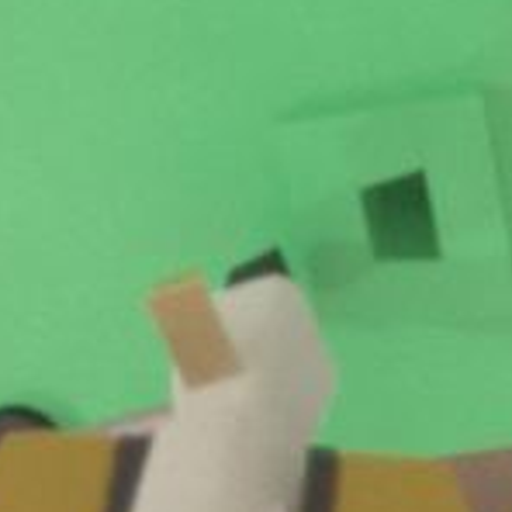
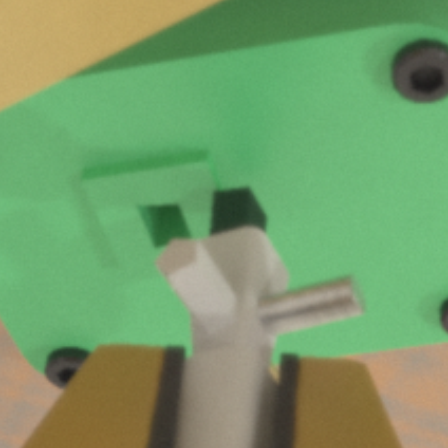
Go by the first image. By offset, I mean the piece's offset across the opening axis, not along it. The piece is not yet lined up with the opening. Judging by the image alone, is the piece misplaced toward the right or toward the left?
Toward the left

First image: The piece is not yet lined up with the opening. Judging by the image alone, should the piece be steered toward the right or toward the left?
Toward the right

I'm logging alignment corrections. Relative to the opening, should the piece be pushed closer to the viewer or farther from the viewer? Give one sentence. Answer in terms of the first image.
It should be pushed closer to the viewer.

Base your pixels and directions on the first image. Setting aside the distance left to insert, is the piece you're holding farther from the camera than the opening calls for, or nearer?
Farther

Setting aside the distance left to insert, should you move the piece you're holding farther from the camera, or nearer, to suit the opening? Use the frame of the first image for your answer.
Nearer

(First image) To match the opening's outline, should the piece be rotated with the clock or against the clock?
with

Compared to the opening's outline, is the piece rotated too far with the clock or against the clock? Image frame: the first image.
against
